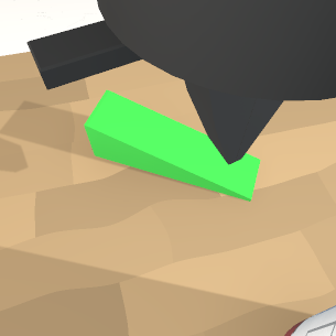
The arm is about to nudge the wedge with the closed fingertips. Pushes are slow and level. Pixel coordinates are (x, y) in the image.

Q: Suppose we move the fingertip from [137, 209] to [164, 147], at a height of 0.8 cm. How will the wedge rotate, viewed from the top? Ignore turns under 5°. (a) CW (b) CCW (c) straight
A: b
